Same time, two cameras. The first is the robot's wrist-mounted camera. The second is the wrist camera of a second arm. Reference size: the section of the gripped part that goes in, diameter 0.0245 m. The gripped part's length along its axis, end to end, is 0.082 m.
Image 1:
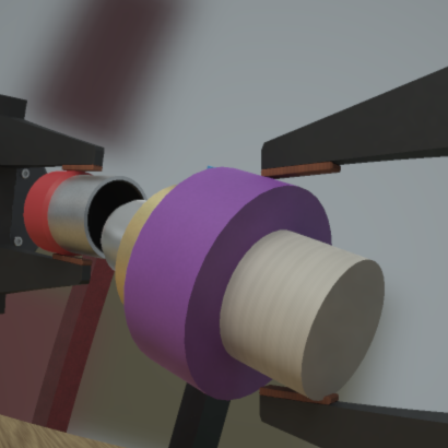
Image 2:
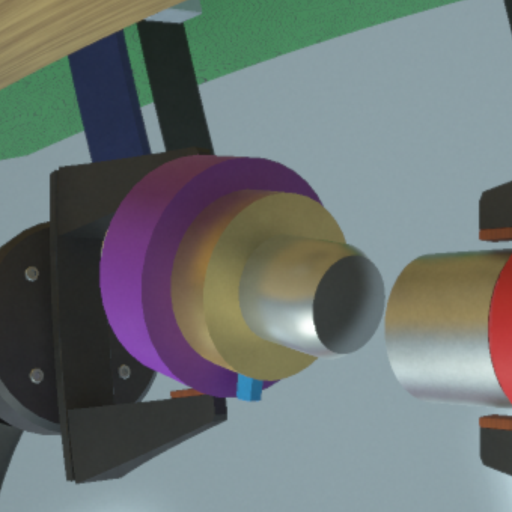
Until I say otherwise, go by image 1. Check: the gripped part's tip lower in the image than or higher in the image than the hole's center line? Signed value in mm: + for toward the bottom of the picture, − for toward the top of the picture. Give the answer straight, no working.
4.9
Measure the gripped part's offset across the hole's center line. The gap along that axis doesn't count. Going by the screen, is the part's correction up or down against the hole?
The correction is up on the screen.
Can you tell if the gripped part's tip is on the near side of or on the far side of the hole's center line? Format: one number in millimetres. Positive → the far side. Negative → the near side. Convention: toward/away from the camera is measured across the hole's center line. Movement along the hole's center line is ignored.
-8.2
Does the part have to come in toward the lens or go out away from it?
out
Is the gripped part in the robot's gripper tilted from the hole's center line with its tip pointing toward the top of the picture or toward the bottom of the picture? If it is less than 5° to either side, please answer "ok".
up
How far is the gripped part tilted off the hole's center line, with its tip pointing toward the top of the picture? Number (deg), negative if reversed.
11
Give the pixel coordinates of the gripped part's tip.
[127, 234]
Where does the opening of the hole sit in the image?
[118, 218]
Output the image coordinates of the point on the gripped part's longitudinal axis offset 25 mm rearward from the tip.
[179, 257]
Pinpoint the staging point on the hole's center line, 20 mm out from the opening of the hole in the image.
[156, 222]
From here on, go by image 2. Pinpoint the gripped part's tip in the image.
[350, 305]
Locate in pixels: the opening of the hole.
[435, 327]
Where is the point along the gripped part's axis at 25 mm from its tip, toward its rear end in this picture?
[275, 286]
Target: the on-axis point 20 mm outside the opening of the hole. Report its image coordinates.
[364, 327]
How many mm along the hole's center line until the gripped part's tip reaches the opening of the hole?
15.9 mm
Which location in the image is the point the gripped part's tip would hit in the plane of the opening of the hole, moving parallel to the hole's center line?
[407, 303]
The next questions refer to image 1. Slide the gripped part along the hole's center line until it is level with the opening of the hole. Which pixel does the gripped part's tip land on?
[98, 230]
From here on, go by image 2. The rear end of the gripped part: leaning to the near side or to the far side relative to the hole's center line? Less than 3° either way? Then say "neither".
neither
